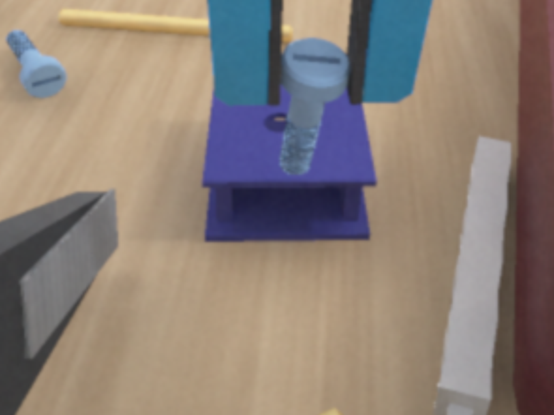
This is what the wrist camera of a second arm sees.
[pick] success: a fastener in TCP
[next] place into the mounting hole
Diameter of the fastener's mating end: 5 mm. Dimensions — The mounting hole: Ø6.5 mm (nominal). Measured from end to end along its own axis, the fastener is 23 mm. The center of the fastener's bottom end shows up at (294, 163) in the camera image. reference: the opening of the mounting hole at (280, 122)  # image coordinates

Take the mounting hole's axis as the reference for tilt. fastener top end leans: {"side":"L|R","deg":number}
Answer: {"side":"R","deg":6}

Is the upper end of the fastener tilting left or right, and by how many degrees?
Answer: Right, 6 degrees

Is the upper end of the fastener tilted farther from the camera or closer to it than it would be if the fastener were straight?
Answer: closer

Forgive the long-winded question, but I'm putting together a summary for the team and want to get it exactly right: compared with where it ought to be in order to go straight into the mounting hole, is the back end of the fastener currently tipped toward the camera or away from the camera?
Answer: Toward

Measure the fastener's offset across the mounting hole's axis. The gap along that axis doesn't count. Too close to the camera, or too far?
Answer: Too close.

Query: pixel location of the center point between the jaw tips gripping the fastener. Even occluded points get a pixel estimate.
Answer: (313, 93)

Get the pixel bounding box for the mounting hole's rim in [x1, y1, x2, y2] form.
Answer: [263, 112, 296, 132]

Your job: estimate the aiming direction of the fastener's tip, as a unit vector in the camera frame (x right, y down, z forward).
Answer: [-0.19, 0.70, 0.69]

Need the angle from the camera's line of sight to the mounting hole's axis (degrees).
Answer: 53°

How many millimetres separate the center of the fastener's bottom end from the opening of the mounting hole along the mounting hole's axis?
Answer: 13 mm

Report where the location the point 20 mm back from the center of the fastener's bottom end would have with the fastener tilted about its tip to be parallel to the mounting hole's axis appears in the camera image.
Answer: (299, 53)

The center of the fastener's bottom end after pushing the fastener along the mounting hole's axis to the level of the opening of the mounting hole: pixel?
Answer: (292, 221)
